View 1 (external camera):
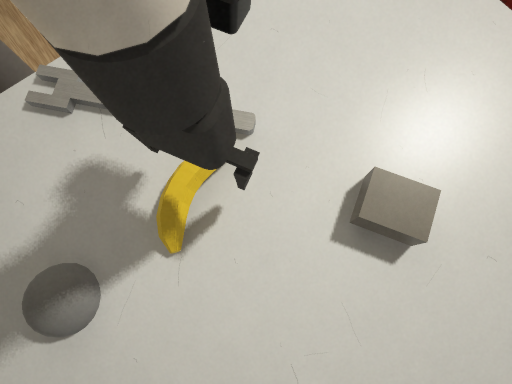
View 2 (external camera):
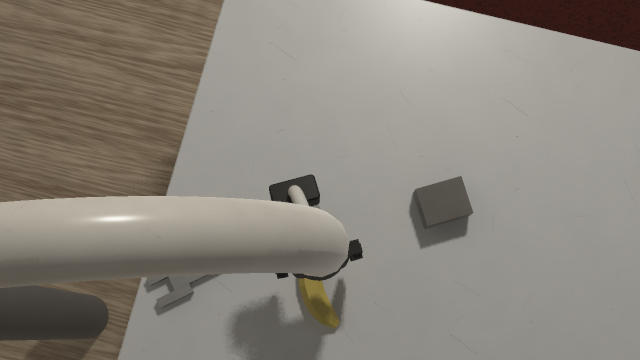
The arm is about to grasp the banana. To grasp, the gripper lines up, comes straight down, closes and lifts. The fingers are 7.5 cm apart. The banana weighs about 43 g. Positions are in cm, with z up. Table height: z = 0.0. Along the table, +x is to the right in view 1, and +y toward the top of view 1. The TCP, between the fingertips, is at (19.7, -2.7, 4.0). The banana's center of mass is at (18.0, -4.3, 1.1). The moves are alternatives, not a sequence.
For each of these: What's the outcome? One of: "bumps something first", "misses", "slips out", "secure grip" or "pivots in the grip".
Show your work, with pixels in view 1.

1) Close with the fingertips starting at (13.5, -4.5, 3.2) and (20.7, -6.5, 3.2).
Open fingertips: (128, 185) and (212, 208)
Their height above the table: 3.2 cm
Way in: clear.
Between the pads: nothing. They close 0.8 cm short of it.
Answer: misses

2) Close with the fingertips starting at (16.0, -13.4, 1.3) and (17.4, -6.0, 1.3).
Open fingertips: (157, 293) and (179, 207)
Their height above the table: 1.3 cm
Way in: a finger hits the banana at (170, 198).
Answer: bumps something first
